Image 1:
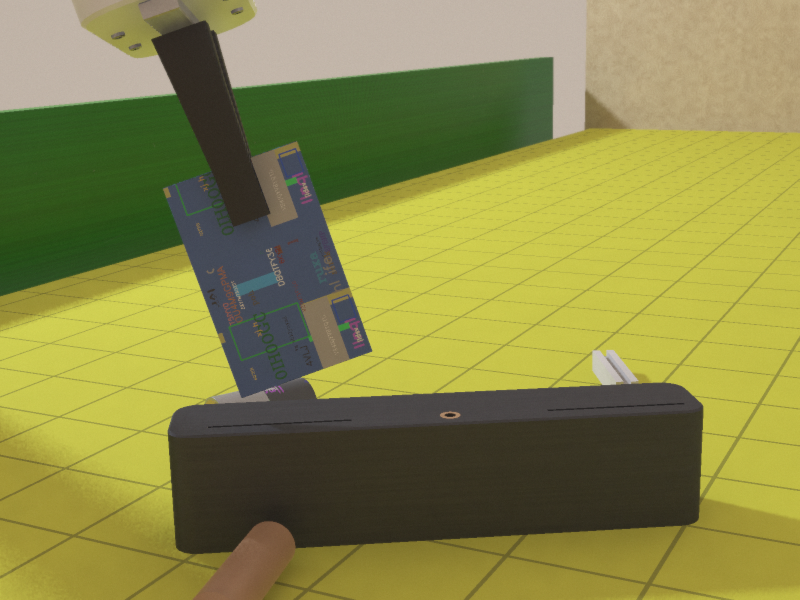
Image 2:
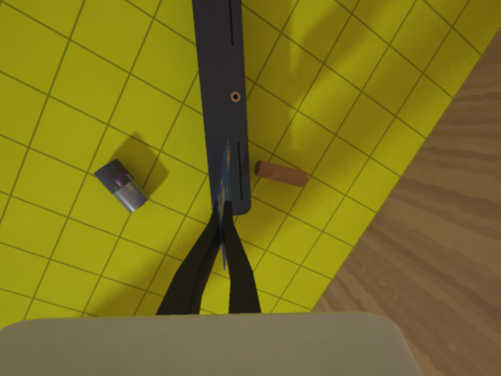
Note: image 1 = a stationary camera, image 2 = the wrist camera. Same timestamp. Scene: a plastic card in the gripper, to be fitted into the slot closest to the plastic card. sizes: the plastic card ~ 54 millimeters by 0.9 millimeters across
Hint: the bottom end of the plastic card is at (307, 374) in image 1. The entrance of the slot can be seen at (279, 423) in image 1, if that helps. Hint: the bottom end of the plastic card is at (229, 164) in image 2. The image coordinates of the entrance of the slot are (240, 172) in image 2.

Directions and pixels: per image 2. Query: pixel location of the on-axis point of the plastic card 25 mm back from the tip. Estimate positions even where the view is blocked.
(227, 179)

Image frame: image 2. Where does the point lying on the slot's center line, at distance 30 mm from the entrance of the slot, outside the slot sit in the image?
(244, 179)

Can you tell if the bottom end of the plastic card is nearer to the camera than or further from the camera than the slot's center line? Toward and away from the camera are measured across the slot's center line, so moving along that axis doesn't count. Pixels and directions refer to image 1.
Further

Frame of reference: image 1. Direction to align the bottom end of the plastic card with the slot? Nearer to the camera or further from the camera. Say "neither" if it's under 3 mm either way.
Nearer

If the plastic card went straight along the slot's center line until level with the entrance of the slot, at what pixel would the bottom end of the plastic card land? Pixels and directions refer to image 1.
(308, 413)

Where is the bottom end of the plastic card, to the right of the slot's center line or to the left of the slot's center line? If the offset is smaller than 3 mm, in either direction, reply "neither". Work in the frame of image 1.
Right

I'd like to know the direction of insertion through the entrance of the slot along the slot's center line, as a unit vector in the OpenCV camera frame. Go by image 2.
[-0.16, -0.26, 0.95]

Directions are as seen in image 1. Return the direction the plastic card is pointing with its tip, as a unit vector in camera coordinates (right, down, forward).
[0.33, 0.94, 0.11]

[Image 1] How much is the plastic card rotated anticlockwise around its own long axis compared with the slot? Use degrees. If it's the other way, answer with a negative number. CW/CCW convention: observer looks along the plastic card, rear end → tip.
-1

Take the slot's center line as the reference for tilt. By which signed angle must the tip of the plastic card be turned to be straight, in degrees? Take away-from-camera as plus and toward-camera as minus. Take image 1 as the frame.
+9°

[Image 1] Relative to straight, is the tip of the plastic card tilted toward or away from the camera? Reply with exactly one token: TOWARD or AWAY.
TOWARD

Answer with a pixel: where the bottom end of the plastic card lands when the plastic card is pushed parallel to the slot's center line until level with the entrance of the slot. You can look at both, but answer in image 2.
(228, 161)

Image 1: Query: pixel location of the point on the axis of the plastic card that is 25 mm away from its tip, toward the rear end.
(285, 314)

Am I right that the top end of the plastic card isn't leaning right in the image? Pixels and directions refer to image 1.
Yes

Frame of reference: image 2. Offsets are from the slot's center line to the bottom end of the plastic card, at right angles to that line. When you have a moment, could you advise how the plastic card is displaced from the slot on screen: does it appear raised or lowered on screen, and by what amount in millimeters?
Raised, 11 mm

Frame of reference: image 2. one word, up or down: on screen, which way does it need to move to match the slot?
down
